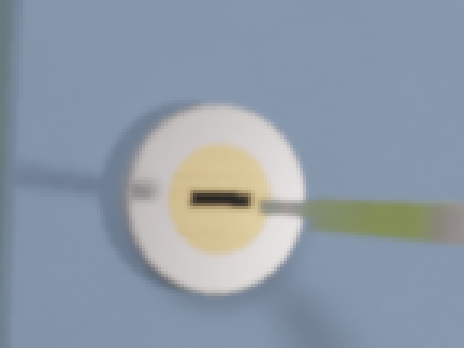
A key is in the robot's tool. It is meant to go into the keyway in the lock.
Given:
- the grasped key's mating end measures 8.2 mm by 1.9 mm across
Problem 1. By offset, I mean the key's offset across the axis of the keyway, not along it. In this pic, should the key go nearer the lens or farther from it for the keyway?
Nearer
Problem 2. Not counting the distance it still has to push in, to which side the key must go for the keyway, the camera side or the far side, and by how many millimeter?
To the camera side, 0.9 mm.
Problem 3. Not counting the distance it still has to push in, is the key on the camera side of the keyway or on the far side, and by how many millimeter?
On the far side, 0.9 mm.
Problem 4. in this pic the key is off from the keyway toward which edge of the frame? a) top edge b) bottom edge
b
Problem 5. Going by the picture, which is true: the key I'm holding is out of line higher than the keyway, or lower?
lower
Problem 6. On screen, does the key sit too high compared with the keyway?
No
